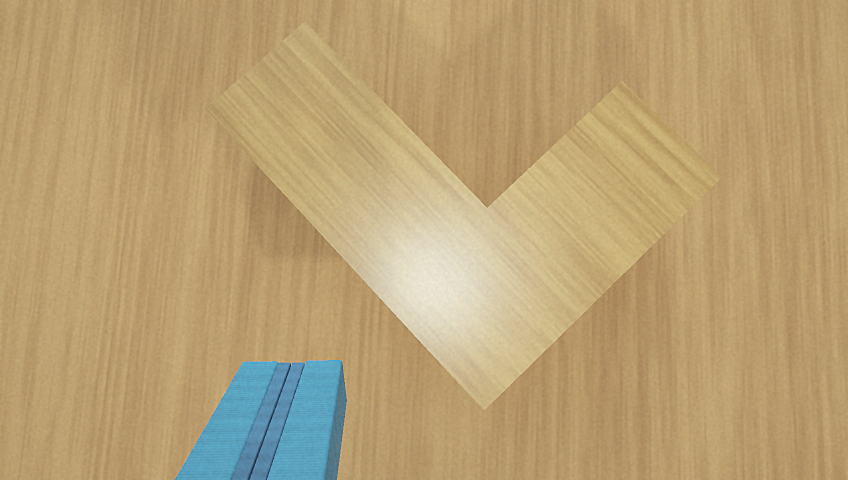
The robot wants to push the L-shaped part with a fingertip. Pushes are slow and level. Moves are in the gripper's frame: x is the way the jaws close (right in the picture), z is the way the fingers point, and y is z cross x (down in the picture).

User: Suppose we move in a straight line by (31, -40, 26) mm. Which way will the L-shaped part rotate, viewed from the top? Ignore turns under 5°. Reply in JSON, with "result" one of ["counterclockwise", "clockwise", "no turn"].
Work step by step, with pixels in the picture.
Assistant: The push goes from (295, 382) to (454, 132).
In the picture, it goes mostly up.
The center of mass is at (454, 214). Projected to the push's height, it's at (456, 206).
The push's line passes left of the center of mass.
Pushing up, left of the center of mass, turns it clockwise.
Answer: {"result": "clockwise"}

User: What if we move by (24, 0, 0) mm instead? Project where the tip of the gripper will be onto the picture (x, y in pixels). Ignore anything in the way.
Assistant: (422, 380)

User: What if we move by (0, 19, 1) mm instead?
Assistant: (309, 450)
